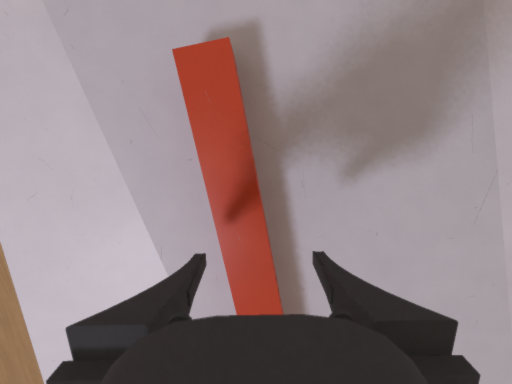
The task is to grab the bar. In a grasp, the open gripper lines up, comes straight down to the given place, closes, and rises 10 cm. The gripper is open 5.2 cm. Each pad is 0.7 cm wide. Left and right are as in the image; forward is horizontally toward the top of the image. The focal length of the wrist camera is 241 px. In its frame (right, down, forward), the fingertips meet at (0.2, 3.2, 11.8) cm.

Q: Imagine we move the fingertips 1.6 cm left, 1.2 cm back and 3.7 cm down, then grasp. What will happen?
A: It's held firmly, and lifts cleanly.
